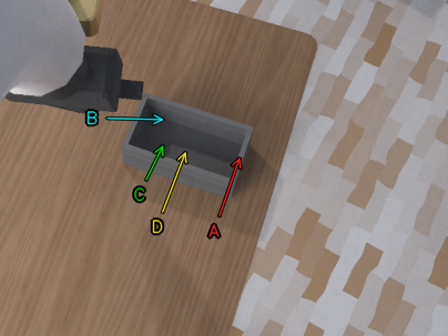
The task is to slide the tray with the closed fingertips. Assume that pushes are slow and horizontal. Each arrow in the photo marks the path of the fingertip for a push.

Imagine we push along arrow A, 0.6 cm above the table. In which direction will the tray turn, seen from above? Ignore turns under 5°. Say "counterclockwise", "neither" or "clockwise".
counterclockwise
